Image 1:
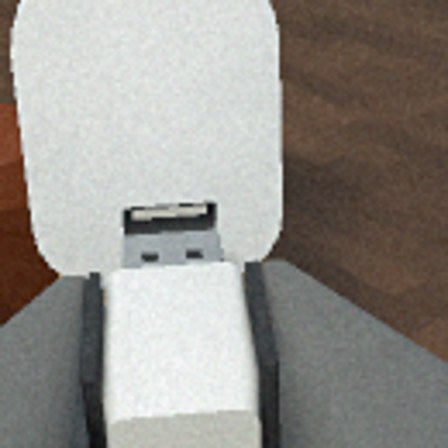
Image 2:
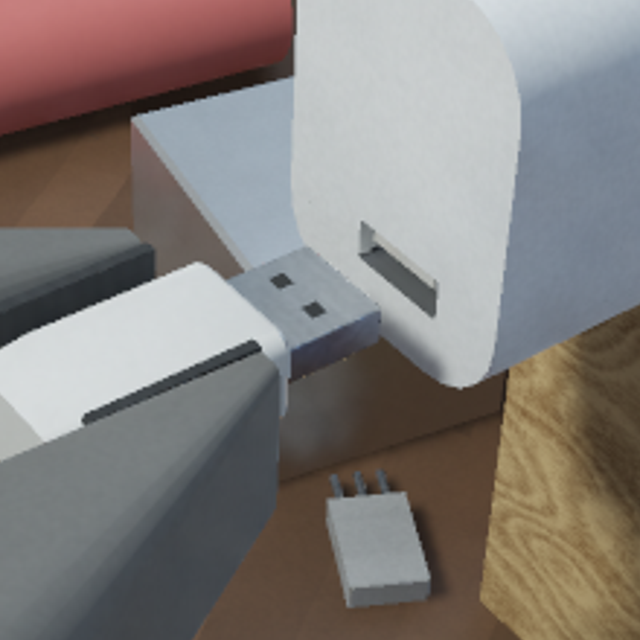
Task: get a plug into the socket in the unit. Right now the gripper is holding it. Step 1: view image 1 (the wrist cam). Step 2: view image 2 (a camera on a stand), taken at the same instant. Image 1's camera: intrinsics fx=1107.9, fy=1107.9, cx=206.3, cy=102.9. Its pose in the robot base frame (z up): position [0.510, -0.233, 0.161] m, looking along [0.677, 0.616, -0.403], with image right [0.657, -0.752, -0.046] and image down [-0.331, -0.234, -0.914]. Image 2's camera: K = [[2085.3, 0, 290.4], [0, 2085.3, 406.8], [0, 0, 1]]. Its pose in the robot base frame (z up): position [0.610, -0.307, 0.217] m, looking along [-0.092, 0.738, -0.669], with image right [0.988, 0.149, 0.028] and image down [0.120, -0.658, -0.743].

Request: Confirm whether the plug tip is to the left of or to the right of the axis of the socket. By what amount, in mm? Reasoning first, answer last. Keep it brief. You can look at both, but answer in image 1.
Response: Tip at (171, 247), socket at (170, 221)
Gap along the axis ≈ 6.7 mm
Pushed straight in, it lands at (169, 220)
Its miss has a component of 0.2 px to the left
Scale that way ≈ 7.68 px/mm
Offset = 0.2 / 7.68 = 0.0 mm
Answer: 0.0 mm
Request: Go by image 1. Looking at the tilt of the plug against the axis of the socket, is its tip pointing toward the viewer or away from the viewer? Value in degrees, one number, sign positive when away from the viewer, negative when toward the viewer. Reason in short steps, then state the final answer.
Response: Tip at (171, 247)
30 mm back along its center line: (182, 402)
If it were straight, that would be at (182, 402)
The difference has a component of 0.0 px away from the viewer
At about 8.06 px/mm, that's 0.0 / 8.06 = 0.0 mm
Its tail end leans asin(0.0 / 30) = 0° that way
Answer: 0
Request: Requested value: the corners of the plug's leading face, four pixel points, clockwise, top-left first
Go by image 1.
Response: (122, 235), (218, 228), (220, 259), (125, 266)
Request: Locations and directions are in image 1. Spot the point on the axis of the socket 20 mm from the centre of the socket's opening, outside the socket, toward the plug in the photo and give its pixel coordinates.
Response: (176, 308)
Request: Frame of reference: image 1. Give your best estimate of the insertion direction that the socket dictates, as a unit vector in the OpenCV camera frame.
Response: [-0.06, -0.40, 0.91]
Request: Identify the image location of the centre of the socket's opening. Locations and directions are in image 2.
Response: (397, 269)
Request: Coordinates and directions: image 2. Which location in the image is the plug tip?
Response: (343, 292)
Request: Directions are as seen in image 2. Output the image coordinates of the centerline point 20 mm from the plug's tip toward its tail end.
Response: (173, 368)
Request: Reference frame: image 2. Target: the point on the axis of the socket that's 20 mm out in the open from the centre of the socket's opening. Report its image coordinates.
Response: (232, 343)
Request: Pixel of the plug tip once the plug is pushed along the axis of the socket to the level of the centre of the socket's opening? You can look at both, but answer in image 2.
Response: (397, 268)
